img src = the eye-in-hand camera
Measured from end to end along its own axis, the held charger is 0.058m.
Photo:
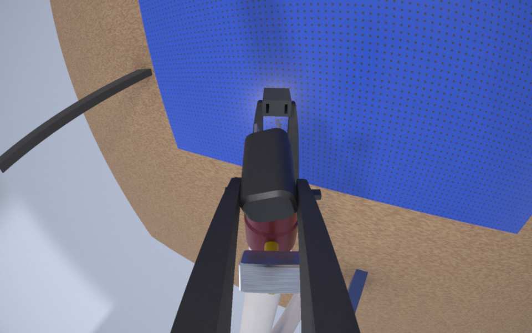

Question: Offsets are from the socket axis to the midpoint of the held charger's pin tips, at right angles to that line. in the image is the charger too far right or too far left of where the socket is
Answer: too far left

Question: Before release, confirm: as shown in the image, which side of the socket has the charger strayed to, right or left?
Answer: Left

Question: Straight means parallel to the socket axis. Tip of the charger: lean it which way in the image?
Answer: Right

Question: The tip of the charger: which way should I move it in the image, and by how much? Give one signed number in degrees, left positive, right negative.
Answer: -2°

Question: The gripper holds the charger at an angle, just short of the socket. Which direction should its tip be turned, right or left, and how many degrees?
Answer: Right, 2 degrees

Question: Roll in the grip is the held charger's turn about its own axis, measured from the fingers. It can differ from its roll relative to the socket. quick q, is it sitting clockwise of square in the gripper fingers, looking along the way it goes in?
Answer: no

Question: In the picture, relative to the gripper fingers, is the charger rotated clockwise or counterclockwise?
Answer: It's rotated counterclockwise.

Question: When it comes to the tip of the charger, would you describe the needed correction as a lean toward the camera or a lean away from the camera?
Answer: Away

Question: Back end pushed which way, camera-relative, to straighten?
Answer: Toward the camera.

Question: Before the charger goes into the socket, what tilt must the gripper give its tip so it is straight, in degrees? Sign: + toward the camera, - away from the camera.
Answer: -10°

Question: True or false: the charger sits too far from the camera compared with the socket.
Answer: False

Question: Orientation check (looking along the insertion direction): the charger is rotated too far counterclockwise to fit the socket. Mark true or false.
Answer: True
